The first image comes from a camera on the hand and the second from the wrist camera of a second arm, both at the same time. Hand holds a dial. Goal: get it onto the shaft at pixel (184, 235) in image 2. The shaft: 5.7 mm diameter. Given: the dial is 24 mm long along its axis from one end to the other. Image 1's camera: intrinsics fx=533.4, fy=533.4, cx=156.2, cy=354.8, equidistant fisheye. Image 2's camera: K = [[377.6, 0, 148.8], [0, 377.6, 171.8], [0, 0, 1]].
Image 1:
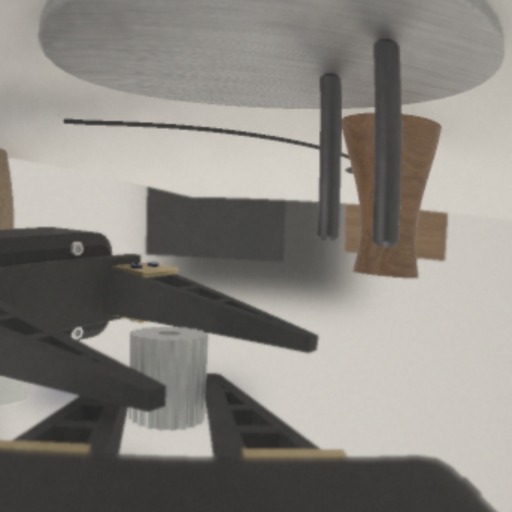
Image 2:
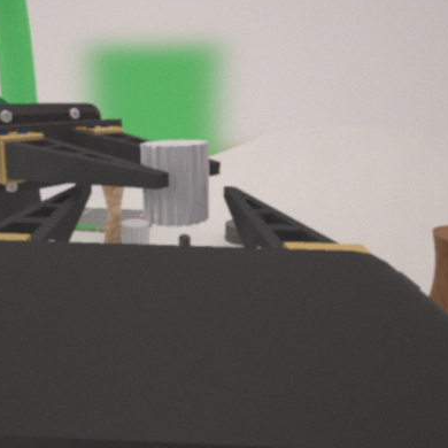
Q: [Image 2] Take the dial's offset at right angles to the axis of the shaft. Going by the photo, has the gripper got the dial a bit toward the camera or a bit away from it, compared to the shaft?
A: A bit toward the camera, 55 mm.
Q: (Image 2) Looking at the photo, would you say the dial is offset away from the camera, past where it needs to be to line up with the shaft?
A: No
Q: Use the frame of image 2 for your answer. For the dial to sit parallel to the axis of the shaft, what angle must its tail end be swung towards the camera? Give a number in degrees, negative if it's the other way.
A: 1
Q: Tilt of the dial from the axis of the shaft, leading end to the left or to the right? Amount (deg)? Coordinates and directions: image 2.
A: 1° right
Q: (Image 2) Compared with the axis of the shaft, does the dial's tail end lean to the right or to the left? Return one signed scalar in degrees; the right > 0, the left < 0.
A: -1
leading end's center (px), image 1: (169,333)
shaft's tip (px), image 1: (384,246)
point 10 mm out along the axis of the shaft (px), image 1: (381,294)
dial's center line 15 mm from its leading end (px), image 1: (167,387)
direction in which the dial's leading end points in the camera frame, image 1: [0.02, -0.98, -0.21]
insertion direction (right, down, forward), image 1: [0.02, -0.97, -0.24]
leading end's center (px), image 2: (176,216)
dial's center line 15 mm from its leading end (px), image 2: (175,170)
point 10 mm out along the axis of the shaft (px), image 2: (184,214)
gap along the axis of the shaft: 26 mm
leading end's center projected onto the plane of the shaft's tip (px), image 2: (176,293)
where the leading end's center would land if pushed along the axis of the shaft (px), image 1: (171,232)
